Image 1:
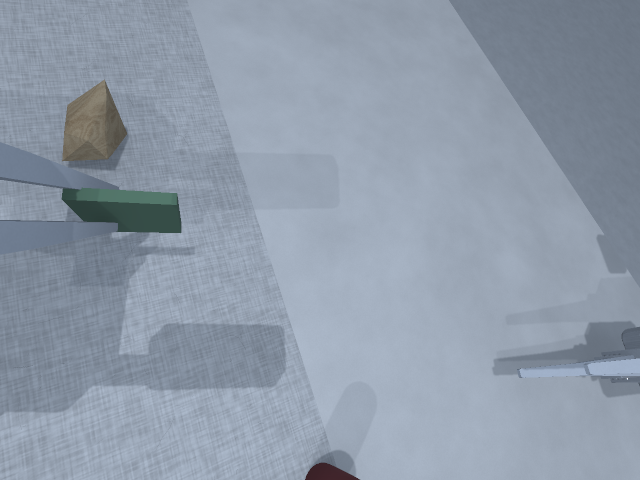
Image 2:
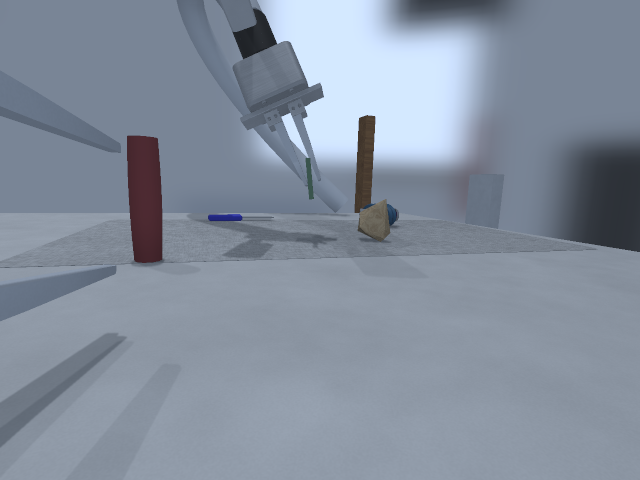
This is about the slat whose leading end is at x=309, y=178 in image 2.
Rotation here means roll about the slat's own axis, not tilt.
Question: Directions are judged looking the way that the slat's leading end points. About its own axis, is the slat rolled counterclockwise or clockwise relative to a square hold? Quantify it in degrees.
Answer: Counterclockwise, 17°
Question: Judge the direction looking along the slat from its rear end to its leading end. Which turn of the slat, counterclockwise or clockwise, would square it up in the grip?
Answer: Clockwise
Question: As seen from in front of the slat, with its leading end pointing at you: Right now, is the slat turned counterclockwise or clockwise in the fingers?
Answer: Clockwise
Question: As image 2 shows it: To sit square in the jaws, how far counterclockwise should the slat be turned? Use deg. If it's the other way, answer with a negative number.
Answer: 17
